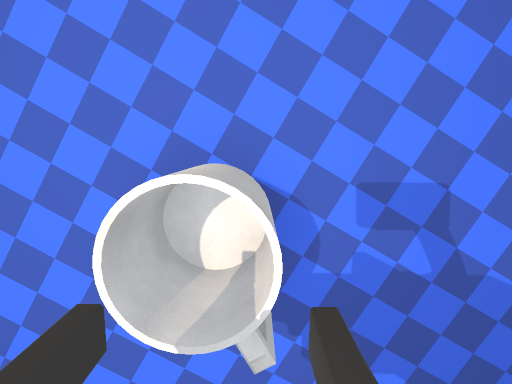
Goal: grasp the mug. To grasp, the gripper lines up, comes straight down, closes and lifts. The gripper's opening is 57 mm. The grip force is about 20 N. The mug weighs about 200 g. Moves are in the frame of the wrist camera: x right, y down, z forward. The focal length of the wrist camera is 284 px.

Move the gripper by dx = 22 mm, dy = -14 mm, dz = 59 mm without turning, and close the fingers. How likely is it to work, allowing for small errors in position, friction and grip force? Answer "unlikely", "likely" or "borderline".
likely
